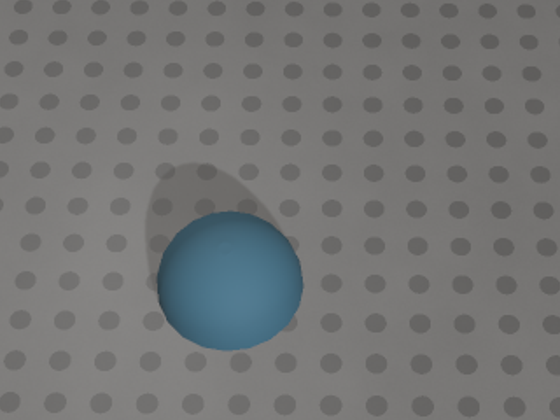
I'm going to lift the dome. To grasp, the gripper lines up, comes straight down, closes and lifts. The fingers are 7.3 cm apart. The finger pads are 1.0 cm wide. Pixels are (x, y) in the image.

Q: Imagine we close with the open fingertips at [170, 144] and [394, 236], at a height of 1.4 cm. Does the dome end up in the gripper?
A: No
